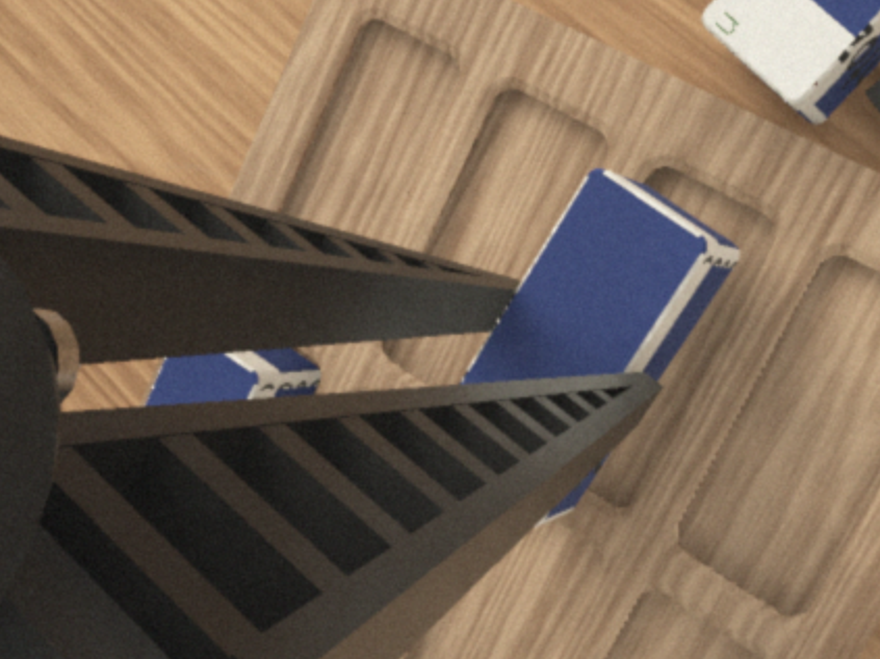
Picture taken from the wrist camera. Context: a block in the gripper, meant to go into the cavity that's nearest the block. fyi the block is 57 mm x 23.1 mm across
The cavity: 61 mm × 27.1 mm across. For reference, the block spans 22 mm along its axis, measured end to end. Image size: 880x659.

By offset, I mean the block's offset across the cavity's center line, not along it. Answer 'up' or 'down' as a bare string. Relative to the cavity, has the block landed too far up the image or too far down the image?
down

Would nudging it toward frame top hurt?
No

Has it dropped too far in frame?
Yes

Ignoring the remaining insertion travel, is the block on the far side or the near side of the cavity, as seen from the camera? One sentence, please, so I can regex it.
It is on the far side.

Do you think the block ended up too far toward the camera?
No

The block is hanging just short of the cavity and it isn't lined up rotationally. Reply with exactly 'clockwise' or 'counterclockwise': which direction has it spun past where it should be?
clockwise

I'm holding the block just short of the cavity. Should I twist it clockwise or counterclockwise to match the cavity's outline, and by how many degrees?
Counterclockwise, 6 degrees.
